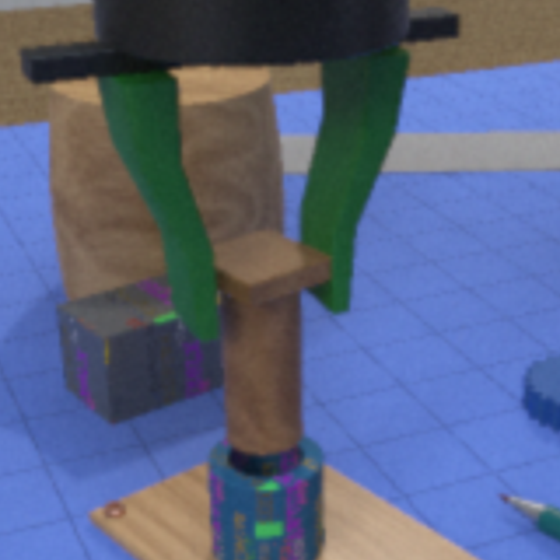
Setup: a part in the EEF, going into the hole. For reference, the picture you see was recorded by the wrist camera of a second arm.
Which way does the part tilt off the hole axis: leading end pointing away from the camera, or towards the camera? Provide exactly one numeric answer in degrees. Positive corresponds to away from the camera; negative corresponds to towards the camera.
0
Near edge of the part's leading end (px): (265, 454)
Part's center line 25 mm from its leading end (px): (262, 348)
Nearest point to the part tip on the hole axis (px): (265, 433)
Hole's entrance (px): (265, 456)
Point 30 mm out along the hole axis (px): (262, 355)
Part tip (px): (264, 433)
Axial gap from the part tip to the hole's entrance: 6.8 mm
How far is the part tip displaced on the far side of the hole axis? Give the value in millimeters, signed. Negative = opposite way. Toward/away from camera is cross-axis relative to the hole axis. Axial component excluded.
0.1
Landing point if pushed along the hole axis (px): (265, 456)
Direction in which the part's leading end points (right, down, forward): [-0.01, 0.91, 0.42]
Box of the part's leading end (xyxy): [226, 414, 303, 454]
